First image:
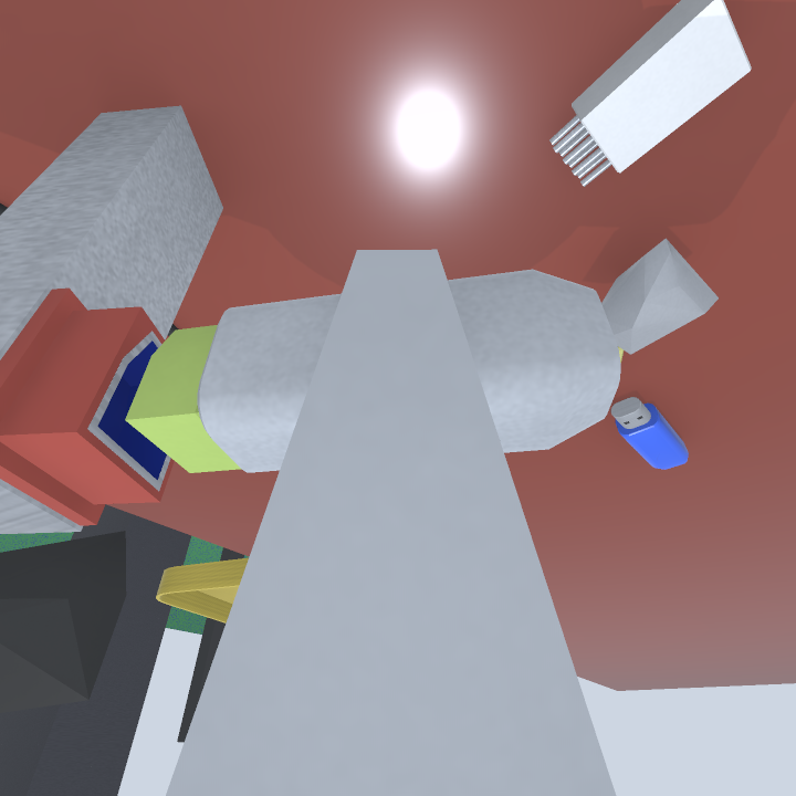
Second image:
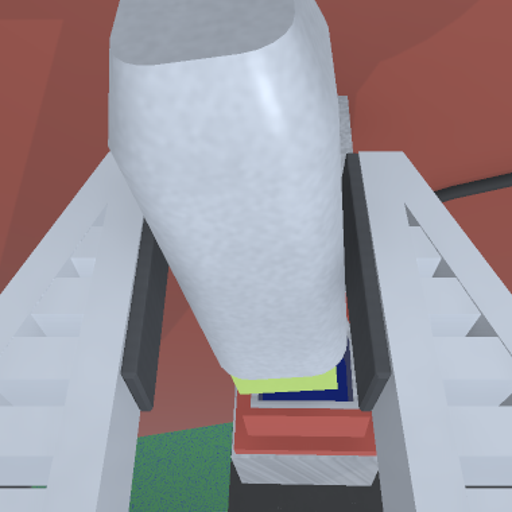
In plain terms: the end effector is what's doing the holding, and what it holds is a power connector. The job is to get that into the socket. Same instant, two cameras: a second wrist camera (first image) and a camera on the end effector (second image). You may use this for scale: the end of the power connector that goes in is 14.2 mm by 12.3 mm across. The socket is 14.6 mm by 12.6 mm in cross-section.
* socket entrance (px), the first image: (151, 406)
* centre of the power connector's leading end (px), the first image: (176, 397)
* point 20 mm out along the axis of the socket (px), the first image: (305, 398)
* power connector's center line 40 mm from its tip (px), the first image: (513, 363)
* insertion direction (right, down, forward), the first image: [-1.00, 0.05, 0.06]
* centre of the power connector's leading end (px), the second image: (286, 340)
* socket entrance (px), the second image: (304, 350)
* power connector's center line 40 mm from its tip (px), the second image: (230, 107)
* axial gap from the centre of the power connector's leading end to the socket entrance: 5 mm
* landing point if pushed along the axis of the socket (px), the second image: (287, 355)
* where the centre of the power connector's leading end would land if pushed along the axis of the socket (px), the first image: (138, 399)

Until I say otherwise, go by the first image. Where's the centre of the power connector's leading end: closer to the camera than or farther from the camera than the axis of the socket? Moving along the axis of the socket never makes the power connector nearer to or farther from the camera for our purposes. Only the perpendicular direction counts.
closer

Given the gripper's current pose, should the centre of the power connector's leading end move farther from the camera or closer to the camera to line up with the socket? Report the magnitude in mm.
farther, 2 mm

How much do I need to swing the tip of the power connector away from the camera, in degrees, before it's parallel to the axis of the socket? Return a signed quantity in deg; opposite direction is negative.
-3

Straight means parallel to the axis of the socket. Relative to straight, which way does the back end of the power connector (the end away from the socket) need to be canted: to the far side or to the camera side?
Far side

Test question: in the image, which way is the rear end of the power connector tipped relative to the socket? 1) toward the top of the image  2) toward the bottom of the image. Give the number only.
1

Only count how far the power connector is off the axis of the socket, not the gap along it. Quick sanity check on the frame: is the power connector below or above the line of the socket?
Above

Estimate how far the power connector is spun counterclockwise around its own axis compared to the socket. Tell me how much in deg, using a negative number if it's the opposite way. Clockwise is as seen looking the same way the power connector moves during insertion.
2

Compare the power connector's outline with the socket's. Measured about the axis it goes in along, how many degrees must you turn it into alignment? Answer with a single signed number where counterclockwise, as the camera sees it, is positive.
-2 degrees

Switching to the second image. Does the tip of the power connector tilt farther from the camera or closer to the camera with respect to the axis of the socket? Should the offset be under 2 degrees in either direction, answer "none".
none
